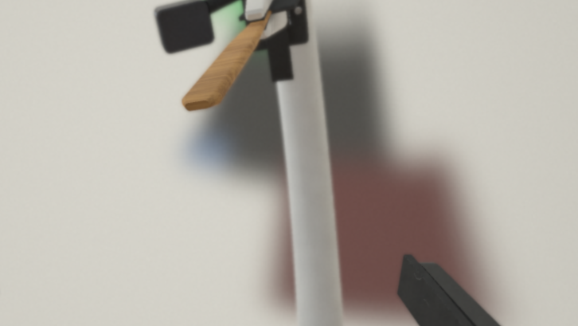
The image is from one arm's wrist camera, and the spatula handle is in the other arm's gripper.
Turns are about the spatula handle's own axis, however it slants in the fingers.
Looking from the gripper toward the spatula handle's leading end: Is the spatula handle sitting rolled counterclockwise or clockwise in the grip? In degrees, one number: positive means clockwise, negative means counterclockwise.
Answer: 4
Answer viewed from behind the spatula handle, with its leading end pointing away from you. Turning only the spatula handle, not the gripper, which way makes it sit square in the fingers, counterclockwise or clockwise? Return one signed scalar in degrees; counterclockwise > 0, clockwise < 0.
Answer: 4
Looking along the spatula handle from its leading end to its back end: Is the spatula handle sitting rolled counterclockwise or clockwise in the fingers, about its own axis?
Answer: Counterclockwise
